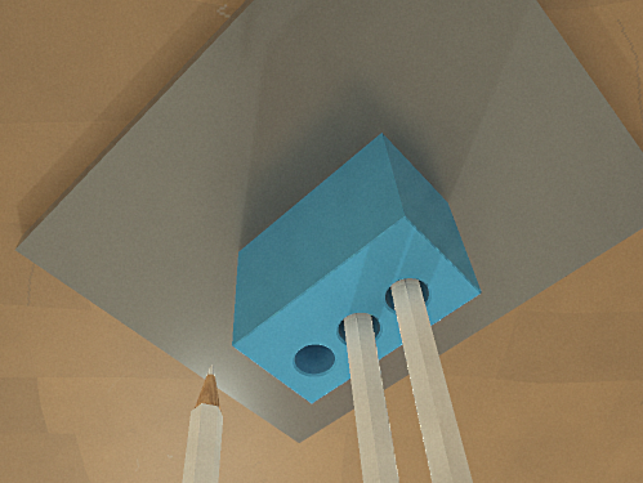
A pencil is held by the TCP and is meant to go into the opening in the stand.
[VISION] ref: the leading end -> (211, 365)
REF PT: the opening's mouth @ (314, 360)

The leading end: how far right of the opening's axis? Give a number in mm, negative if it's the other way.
-28
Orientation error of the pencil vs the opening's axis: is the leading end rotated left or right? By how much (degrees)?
0 degrees
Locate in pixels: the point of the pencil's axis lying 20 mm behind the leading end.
(206, 421)
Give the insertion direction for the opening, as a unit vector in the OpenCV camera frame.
[-0.01, -0.63, 0.78]
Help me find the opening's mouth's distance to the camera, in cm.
19.1 cm
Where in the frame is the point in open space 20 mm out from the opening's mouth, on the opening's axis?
(318, 416)
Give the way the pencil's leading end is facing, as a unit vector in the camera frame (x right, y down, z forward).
[-0.01, -0.63, 0.78]
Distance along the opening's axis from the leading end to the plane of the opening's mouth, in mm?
1 mm
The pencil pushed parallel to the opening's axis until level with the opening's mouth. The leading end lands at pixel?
(212, 363)
